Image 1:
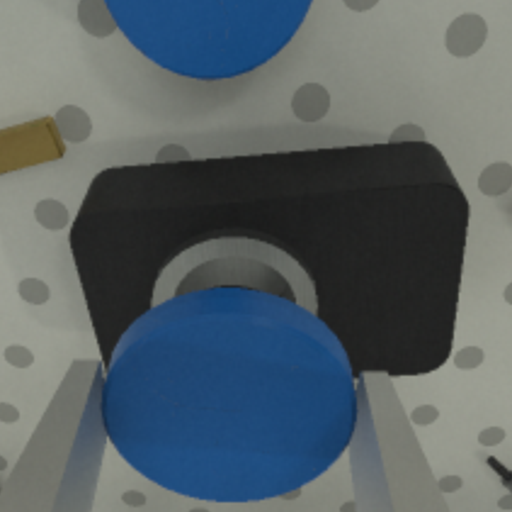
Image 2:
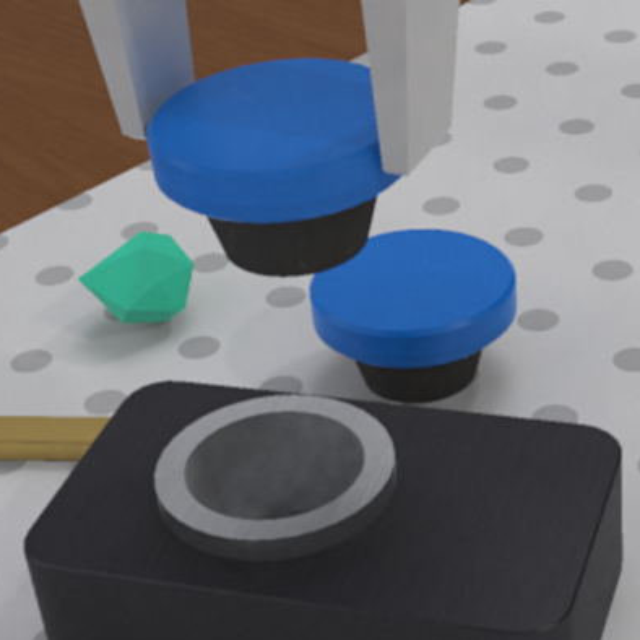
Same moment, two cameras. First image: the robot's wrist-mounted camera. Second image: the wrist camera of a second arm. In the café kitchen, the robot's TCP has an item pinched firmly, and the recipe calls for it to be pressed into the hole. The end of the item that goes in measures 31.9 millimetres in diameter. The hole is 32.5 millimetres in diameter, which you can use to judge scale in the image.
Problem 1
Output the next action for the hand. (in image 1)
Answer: Move the item 18.0 mm further from the camera. Then push it straight in.
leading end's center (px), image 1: (232, 338)
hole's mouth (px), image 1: (234, 311)
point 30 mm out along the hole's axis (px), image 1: (231, 387)
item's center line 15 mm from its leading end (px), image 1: (230, 387)
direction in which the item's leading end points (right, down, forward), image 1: [0.02, -0.63, 0.78]
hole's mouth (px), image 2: (274, 463)
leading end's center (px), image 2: (296, 240)
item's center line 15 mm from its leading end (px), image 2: (286, 162)
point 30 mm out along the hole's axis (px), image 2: (252, 320)
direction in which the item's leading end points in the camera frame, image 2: [0.08, 0.81, 0.58]
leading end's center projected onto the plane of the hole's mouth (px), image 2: (318, 408)
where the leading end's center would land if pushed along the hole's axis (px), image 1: (235, 250)
